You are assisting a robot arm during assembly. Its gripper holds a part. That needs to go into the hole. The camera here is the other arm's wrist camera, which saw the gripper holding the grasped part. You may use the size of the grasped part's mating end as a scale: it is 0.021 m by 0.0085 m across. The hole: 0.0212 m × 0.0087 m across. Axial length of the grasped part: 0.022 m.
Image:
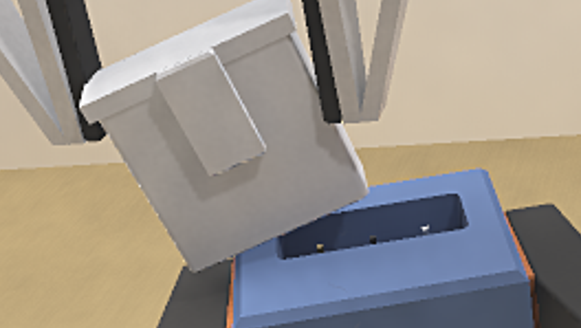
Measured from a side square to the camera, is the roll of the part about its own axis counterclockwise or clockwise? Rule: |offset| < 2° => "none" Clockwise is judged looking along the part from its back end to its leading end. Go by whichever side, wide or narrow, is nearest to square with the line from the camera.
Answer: clockwise
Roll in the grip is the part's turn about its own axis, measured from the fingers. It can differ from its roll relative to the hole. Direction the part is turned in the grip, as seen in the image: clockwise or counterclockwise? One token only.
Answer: counterclockwise
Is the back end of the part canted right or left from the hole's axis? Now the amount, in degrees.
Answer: left, 15.1°
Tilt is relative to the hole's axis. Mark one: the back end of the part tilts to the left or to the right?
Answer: left
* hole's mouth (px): (370, 225)
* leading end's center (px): (279, 219)
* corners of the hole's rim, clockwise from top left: (275, 222), (458, 192), (469, 227), (276, 260)
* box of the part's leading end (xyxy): [192, 164, 370, 276]
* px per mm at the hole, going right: 9.0
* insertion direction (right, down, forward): [0.11, 0.85, 0.52]
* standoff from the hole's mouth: 2.9 mm
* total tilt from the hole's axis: 15.2°
